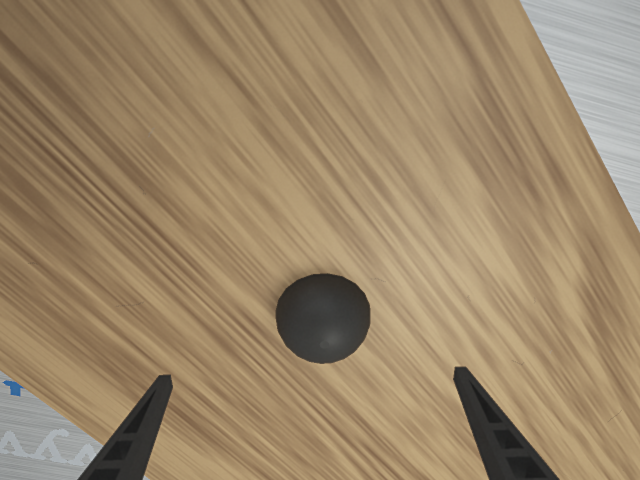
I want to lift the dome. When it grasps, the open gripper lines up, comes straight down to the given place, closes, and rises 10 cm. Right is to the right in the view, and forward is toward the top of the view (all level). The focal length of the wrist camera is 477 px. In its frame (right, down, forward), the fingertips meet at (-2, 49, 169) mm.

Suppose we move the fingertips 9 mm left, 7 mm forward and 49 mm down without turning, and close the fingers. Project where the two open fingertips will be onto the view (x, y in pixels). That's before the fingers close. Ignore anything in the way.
(178, 290) and (405, 284)

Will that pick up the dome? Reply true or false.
false

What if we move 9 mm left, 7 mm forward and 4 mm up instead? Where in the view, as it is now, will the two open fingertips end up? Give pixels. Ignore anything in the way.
(138, 373) and (432, 365)

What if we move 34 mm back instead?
(183, 450) and (443, 442)

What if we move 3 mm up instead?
(169, 386) and (456, 378)

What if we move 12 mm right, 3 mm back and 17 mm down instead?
(216, 354) and (472, 347)

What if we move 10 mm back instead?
(175, 402) and (450, 394)

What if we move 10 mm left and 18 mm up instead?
(124, 418) and (436, 409)

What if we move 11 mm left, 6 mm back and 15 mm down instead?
(156, 366) and (413, 359)
